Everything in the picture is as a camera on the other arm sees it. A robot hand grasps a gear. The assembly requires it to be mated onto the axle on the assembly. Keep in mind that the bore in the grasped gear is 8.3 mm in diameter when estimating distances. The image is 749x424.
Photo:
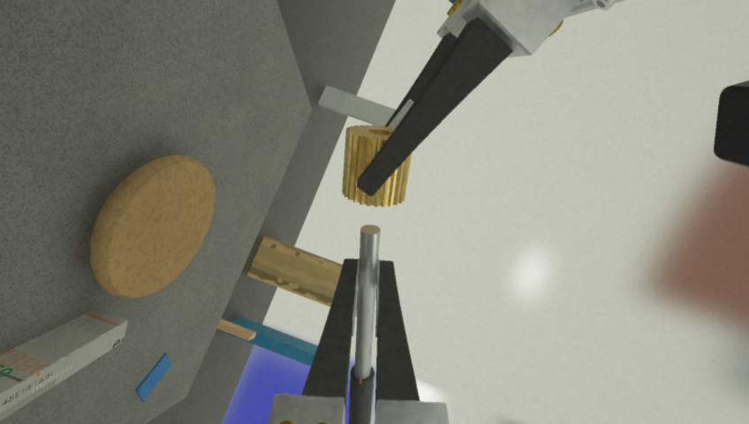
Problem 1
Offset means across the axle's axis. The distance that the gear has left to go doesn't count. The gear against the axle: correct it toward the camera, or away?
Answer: toward the camera
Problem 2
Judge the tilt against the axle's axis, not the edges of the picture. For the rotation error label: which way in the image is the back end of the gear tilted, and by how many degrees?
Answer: Right, 3°
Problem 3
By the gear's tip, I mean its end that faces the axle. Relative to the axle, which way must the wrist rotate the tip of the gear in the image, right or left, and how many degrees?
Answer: Right, 3 degrees
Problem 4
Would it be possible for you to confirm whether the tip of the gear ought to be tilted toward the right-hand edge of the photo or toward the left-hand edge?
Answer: It ought to be tilted toward the right-hand edge.
